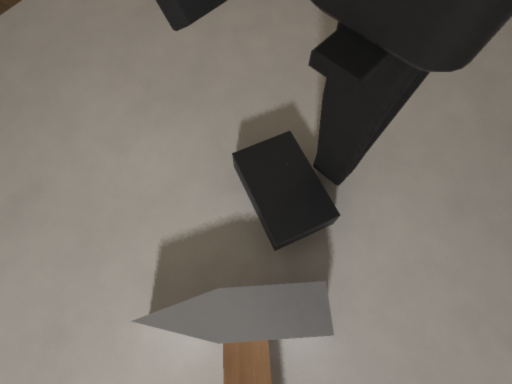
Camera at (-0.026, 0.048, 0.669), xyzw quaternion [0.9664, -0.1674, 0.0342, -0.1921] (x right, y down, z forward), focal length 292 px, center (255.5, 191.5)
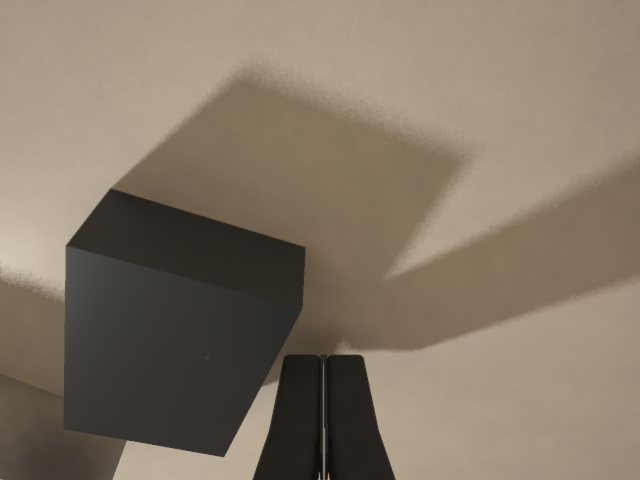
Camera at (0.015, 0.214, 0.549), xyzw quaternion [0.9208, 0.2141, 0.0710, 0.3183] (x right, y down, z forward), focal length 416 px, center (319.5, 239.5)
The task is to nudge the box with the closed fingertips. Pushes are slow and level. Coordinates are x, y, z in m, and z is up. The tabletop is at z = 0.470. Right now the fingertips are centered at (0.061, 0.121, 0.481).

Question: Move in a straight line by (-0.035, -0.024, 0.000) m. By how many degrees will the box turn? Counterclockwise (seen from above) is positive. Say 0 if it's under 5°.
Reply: -34

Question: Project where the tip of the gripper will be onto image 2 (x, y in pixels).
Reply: (179, 391)

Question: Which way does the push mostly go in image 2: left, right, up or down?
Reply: left

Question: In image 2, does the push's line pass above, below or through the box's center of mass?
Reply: Below it
